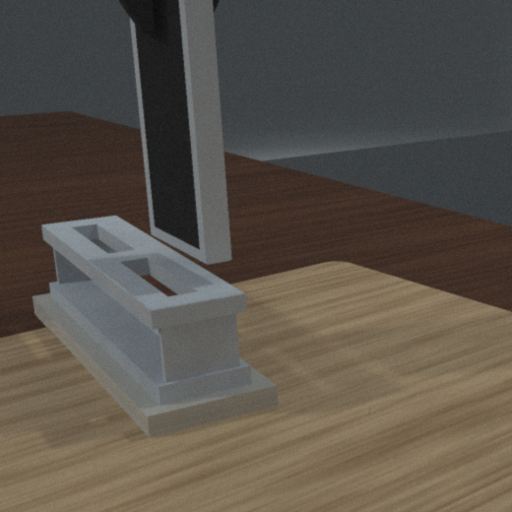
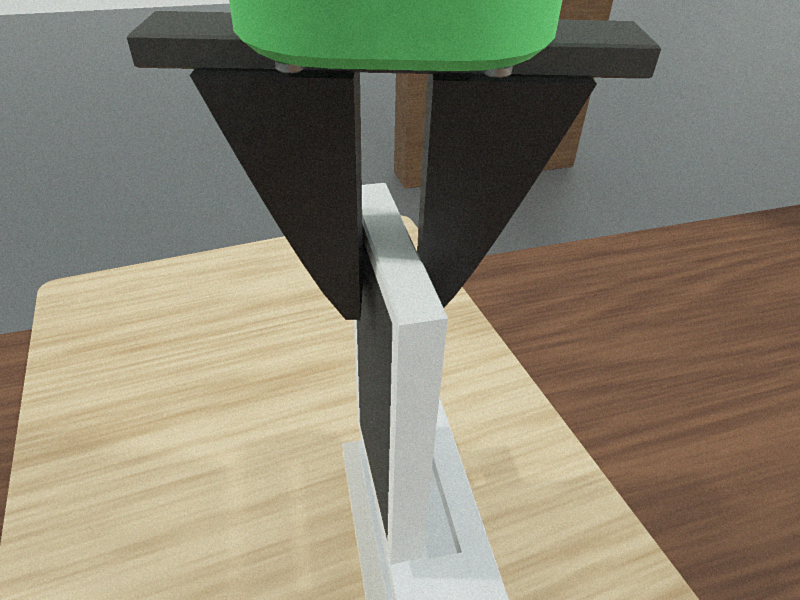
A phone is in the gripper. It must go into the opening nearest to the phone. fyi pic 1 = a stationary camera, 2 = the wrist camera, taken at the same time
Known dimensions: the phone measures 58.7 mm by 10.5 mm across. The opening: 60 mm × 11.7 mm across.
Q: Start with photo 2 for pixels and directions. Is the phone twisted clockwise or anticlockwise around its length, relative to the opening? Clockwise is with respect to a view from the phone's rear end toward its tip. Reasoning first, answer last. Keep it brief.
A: Across its tip, its midline runs from (374, 485) to (398, 481)
Matched to the opening, that would run from (374, 485) to (399, 481)
So it's rolled about 2° anticlockwise
Answer: Anticlockwise

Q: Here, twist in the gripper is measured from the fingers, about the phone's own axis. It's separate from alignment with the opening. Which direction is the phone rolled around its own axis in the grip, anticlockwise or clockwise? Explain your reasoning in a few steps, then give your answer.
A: Across its tip, its midline runs from (374, 485) to (398, 481)
Square in the fingers, that would run from (374, 483) to (399, 483)
So it's rolled about 14° anticlockwise
Answer: Anticlockwise

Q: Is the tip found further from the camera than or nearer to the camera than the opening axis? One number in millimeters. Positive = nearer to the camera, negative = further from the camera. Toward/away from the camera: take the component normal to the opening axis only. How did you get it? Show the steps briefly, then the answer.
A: Photo 2: tip at (386, 483), opening at (424, 479)
Photo 1: tip at (189, 247), opening at (157, 275)
Let g be the gap along the axis, d the offset away from photo 2's camera, and s the offset to the right in photo 2
s ≈ -13.9 mm
In photo 2 it looks -3.0 mm out along the axis: 0.54 g + 0.84 d + 0.05 s = -3.0
In photo 1 it looks 10.3 mm out along the axis: 0.96 g - 0.27 d - 0.01 s = 10.3
Solving: g = 8.3 mm, d = -8.1 mm
Answer: 8.1

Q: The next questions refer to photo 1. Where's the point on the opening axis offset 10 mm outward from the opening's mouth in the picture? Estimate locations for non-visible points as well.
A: (154, 251)

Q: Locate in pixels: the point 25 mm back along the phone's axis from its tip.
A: (184, 187)

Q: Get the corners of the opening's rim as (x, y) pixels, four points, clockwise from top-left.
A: (119, 261), (147, 257), (198, 291), (168, 296)

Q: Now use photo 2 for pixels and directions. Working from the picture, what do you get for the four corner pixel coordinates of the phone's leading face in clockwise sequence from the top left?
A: (359, 423), (382, 419), (419, 557), (392, 563)

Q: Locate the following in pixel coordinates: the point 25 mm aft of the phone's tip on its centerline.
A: (387, 441)

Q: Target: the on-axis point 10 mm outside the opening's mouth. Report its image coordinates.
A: (426, 464)

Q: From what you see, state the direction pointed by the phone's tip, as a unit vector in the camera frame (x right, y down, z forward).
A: [-0.01, 0.77, 0.64]

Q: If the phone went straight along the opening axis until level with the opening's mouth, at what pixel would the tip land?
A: (386, 496)

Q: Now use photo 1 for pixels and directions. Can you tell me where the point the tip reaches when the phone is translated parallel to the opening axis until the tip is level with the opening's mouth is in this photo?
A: (191, 267)
